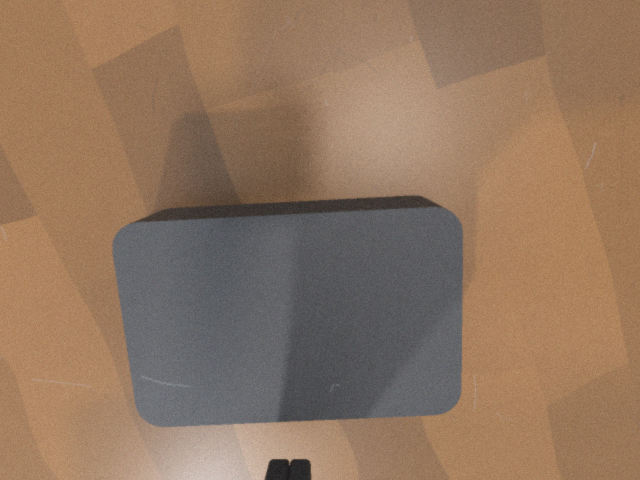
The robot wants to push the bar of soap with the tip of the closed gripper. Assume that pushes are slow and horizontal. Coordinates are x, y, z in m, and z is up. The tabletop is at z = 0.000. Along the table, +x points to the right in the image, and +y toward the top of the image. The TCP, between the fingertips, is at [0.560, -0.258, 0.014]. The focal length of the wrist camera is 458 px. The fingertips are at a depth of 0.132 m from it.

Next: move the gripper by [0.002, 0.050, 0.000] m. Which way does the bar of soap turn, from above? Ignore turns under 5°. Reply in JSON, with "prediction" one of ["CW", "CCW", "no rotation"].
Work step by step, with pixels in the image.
The push goes from [290, 471] to [294, 307].
In the image, it goes mostly up.
The center of mass is at [295, 305].
The push's line passes through the center of mass.
Pushing up, through the center of mass, slides it with almost no turn.
Answer: {"prediction": "no rotation"}

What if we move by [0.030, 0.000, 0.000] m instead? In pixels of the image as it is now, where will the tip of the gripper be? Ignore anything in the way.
[394, 472]

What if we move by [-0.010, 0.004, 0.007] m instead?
[252, 477]

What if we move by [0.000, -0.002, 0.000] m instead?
[290, 476]

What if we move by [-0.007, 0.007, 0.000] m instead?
[265, 451]

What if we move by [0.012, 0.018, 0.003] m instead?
[334, 423]

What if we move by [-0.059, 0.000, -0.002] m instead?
[88, 466]
